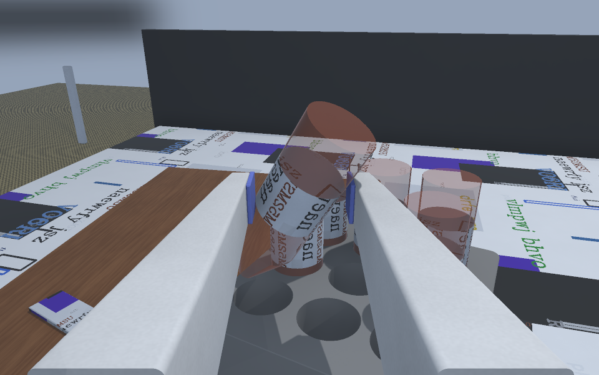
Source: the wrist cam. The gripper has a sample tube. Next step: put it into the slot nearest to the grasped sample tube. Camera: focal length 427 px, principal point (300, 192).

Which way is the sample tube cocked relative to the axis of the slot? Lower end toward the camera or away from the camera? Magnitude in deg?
Away, 21°

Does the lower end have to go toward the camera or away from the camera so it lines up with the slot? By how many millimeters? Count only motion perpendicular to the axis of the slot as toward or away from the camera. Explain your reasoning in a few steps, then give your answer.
Lower end at (246, 271), slot at (263, 295)
Gap along the axis ≈ 12.3 mm
Pushed straight in, it lands at (247, 292)
Its miss has a component of 4.0 px away from the camera
Scale that way ≈ 1.24 px/mm
Offset = 4.0 / 1.24 = 3.2 mm
Answer: Toward, 3.2 mm

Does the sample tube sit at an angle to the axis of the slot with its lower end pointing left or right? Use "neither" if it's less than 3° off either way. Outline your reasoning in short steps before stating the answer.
Lower end at (246, 271)
50 mm back along its center line: (291, 203)
If it were straight, that would be at (240, 174)
The difference has a component of 48.6 px right
At about 2.36 px/mm, that's 48.6 / 2.36 = 20.6 mm
Its back end leans asin(20.6 / 50) = 24° that way, so its lower end points left
Answer: Left

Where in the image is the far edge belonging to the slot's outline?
(261, 278)
